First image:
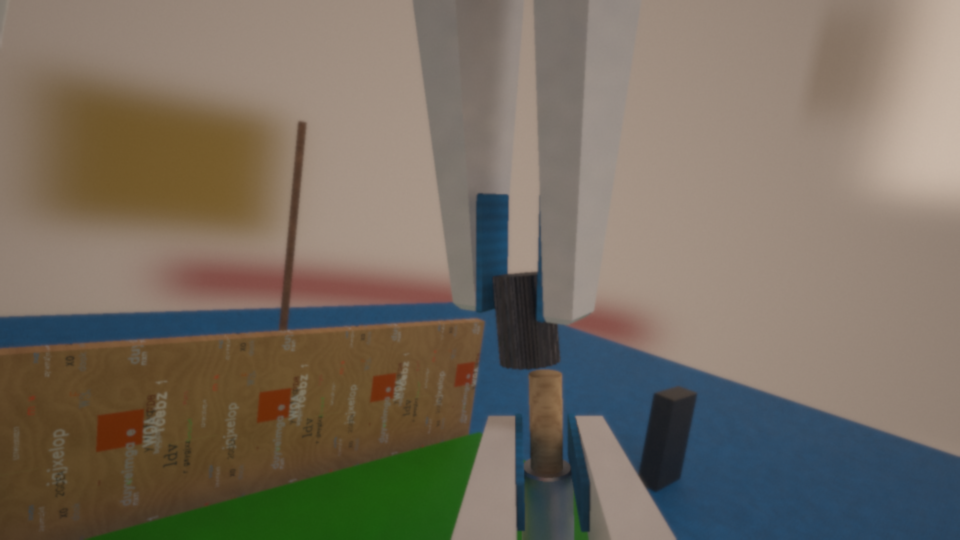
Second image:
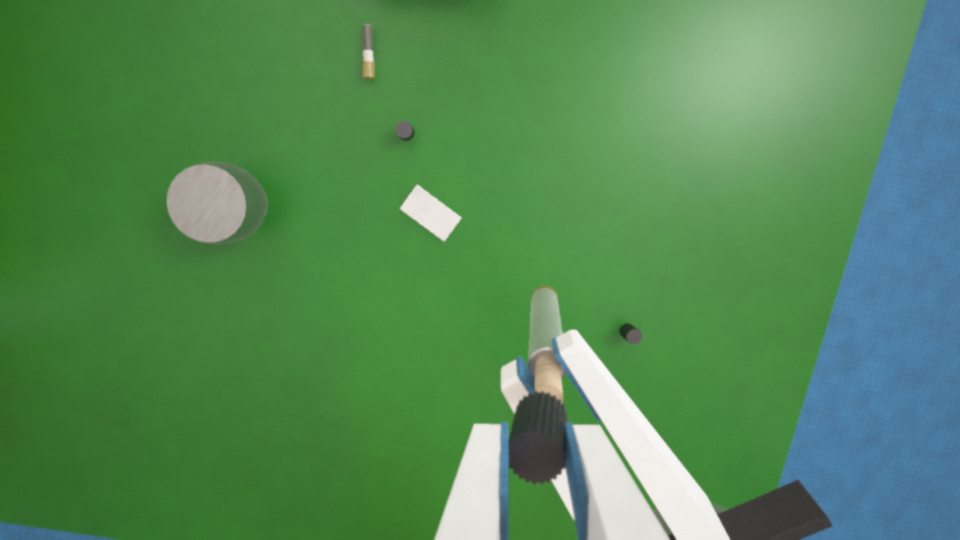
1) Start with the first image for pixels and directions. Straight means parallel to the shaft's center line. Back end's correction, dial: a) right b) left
a
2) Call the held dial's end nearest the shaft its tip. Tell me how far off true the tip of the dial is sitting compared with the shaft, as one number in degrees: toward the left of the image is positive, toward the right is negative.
-4°
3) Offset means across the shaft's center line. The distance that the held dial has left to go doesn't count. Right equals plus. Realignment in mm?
4 mm
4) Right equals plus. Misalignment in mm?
-4 mm
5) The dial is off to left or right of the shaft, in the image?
Left
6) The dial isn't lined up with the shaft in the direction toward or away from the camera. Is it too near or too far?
Too near
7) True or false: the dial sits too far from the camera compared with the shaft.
False
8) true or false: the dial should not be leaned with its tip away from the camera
false
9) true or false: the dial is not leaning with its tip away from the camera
true
